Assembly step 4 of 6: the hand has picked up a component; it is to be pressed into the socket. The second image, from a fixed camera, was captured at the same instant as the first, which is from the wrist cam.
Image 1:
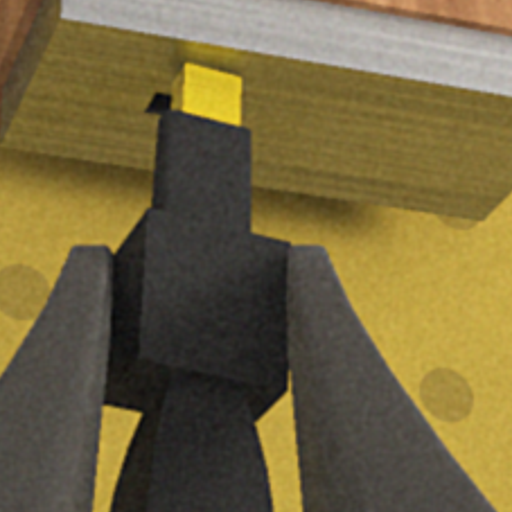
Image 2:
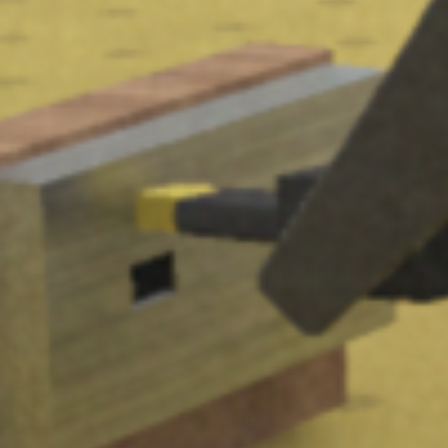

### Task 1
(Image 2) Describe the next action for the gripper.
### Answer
Swing the component's tail end 4 degrees away from the camera, pivoting on its tip. Turn it 4 degrees counterclockwise, as seen from its tail end. Move the component 5 mm down in the image and 1 mm away from the camera. Then slide it straight in.
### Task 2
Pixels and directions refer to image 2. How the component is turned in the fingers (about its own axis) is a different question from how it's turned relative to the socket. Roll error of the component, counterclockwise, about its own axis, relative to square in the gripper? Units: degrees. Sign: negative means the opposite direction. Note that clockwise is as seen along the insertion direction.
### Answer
-22
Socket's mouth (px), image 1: (182, 107)
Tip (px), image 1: (207, 78)
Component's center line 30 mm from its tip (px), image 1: (192, 417)
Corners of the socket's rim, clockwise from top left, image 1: (158, 94), (216, 103), (205, 120), (147, 111)
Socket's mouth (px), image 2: (153, 279)
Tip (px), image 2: (156, 206)
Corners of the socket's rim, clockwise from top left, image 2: (132, 267), (172, 253), (174, 290), (134, 305)
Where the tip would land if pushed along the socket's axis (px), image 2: (153, 206)
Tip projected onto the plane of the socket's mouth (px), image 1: (207, 74)
